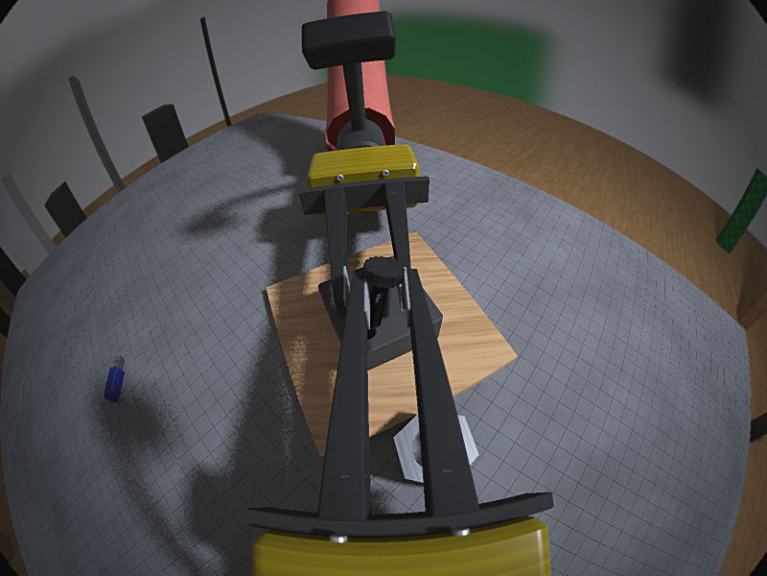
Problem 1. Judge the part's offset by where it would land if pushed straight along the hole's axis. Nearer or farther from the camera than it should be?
nearer
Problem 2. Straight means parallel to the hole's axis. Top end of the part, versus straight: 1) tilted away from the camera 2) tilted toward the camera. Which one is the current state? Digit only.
1
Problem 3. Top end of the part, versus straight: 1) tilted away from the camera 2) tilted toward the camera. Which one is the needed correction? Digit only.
2
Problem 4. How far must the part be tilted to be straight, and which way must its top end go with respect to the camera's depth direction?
16 degrees, top end toward the camera
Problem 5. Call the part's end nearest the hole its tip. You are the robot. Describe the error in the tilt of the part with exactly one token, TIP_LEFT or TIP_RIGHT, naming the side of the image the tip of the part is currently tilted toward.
TIP_LEFT
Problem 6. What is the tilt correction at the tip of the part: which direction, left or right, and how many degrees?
Right, 15°
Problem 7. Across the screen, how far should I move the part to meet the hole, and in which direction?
4.0 mm to the left
